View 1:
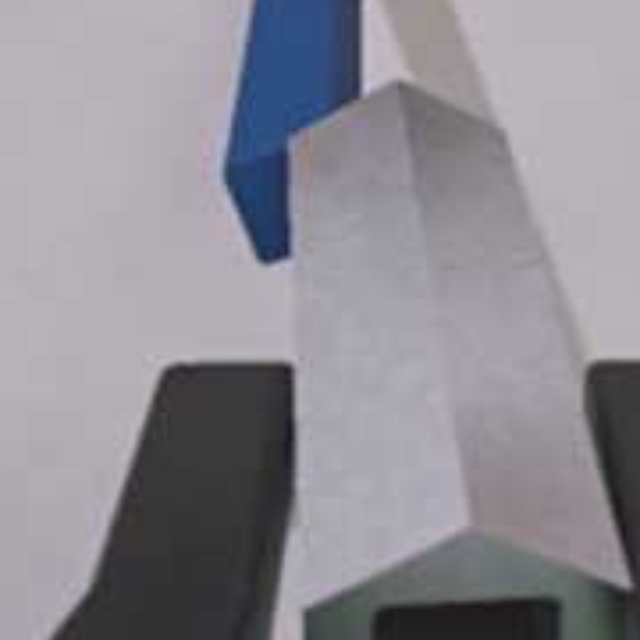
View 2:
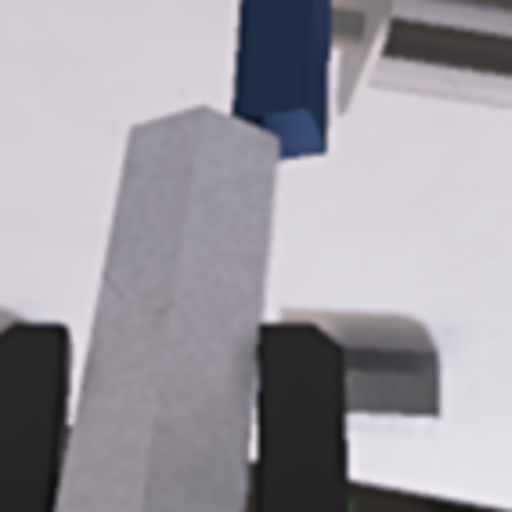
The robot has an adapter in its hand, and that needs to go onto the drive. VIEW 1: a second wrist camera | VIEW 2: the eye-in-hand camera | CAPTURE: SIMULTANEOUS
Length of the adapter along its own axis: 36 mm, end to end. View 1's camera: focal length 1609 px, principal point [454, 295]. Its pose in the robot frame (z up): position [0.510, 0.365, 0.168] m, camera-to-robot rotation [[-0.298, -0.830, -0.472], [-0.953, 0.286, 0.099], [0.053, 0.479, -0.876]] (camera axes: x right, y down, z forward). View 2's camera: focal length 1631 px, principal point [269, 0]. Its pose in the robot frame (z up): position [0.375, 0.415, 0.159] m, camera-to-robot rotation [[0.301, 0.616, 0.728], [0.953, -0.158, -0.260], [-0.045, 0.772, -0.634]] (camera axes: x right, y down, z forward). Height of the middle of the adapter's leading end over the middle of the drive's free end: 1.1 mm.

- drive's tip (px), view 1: [293, 203]
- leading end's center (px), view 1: [397, 187]
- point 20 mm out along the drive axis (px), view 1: [278, 395]
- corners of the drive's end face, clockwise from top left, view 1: [219, 170], [328, 136], [366, 235], [260, 267]
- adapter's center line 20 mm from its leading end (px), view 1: [428, 405]
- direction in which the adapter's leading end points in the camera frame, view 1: [-0.10, -0.54, 0.84]
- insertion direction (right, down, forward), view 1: [-0.05, -0.48, 0.88]
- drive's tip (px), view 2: [279, 137]
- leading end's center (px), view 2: [205, 156]
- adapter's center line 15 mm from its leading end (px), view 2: [181, 320]
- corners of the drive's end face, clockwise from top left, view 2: [228, 120], [307, 108], [329, 154], [253, 165]
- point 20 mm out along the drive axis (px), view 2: [267, 373]
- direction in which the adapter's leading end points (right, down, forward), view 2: [0.09, -0.72, 0.69]
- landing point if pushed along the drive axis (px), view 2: [206, 144]
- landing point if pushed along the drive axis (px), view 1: [397, 179]
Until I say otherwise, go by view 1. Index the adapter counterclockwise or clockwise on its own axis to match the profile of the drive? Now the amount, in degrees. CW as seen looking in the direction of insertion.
counterclockwise, 18°
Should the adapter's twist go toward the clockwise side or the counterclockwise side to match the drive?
counterclockwise
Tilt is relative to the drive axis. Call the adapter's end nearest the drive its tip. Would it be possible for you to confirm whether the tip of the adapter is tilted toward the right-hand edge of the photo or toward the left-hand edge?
It is tilted toward the left-hand edge.
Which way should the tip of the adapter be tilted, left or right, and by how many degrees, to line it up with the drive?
Right, 3 degrees
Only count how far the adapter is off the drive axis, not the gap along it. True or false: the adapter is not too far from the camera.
True
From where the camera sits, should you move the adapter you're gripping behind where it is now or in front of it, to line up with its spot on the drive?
Behind
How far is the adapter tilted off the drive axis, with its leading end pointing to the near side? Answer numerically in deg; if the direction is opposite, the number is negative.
+4
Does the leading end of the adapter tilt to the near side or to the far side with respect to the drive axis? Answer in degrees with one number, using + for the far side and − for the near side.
-4
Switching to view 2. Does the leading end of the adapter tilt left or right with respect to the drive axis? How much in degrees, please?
right, 3°
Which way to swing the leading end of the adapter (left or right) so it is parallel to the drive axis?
left
